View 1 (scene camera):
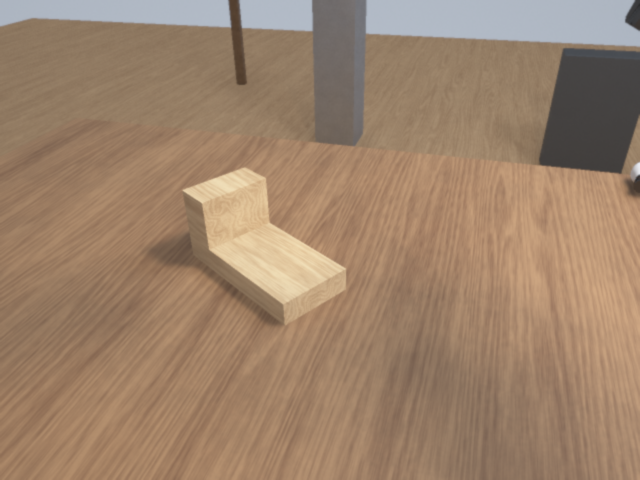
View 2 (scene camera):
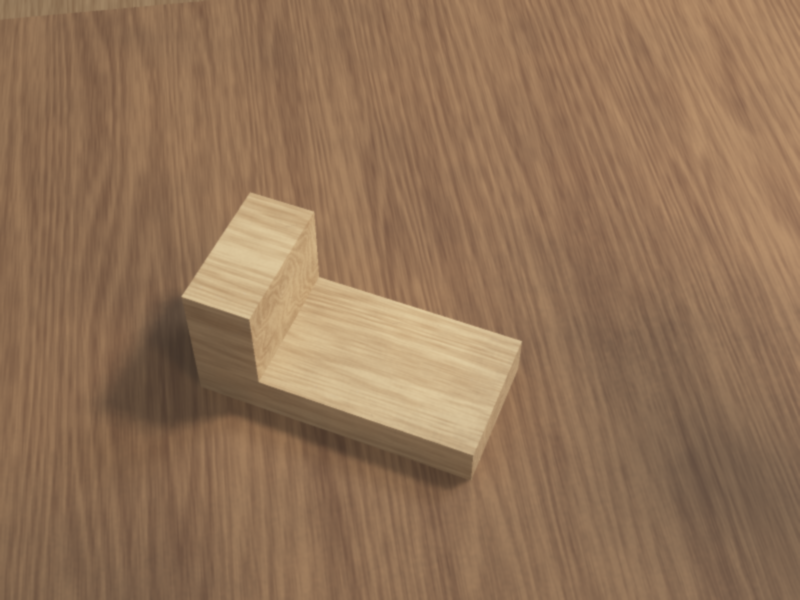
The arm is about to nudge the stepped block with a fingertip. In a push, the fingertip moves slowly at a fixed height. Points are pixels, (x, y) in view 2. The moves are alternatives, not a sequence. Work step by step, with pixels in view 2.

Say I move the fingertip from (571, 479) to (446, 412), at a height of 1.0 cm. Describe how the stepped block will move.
Center of mass: (324, 338)
Looking along the push, its line passes 0.2 cm right of the center of mass.
That leaves almost no lever to turn it.
Answer: It slides along with almost no turn.

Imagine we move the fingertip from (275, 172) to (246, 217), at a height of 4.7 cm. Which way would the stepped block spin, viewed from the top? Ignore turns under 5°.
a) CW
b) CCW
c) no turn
Center of mass: (324, 338)
Looking along the push, its line passes 4.1 cm right of the center of mass.
Pushing on the right turns it counterclockwise.
Answer: b

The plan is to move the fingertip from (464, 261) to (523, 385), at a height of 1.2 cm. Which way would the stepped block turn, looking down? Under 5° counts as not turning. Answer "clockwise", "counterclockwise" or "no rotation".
Center of mass: (324, 338)
Looking along the push, its line passes 6.5 cm left of the center of mass.
Pushing on the left turns it clockwise.
Answer: clockwise
